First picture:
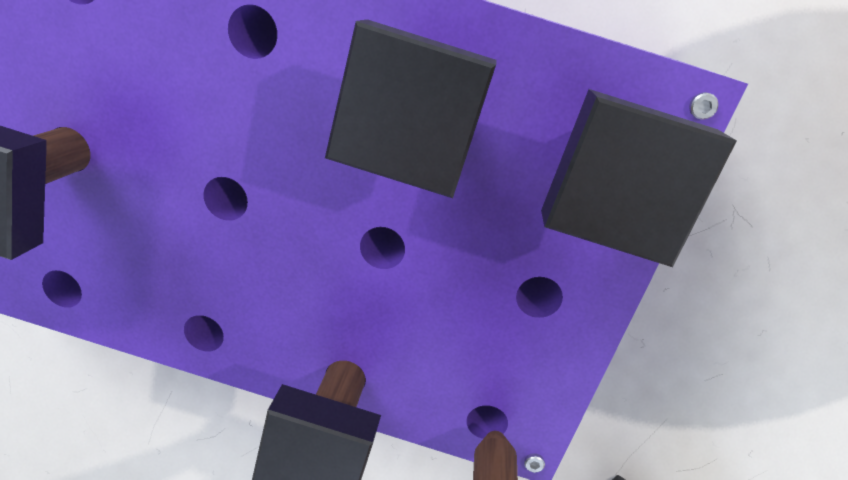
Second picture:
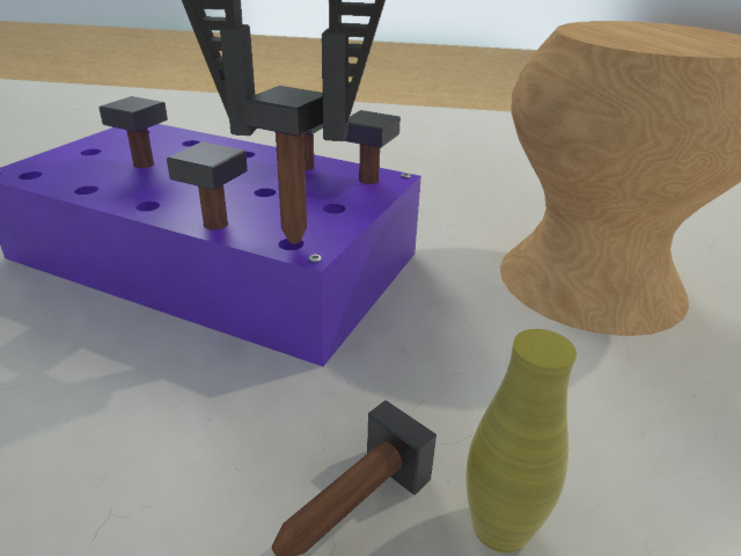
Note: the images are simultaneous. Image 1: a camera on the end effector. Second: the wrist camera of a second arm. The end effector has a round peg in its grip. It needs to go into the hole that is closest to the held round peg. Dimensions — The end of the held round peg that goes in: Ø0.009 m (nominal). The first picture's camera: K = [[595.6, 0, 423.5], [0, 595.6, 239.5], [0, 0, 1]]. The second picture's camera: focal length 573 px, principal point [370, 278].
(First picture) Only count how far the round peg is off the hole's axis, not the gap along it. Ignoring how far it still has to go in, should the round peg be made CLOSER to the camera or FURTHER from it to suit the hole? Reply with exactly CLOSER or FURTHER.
CLOSER
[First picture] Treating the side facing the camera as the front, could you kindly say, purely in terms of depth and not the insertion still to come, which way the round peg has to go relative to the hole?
Toward the front
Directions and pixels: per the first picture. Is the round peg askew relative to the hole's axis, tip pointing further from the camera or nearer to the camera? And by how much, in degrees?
0°
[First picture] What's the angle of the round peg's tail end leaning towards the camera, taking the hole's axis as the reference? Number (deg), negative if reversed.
0
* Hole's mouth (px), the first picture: [487, 422]
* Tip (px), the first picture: [495, 438]
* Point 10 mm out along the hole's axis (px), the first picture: [486, 454]
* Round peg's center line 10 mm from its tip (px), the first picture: [495, 471]
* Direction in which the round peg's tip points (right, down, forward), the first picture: [0.12, -0.37, 0.92]
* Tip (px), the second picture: [294, 240]
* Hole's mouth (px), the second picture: [291, 244]
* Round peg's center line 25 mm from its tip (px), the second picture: [291, 174]
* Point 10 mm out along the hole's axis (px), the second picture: [289, 218]
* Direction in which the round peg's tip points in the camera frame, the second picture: [-0.03, 0.84, 0.54]
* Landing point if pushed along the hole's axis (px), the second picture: [295, 247]
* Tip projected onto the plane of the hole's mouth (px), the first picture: [495, 430]
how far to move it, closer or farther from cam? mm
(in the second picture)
farther, 2.5 mm
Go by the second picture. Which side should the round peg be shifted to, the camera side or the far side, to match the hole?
The far side, 2.5 mm.
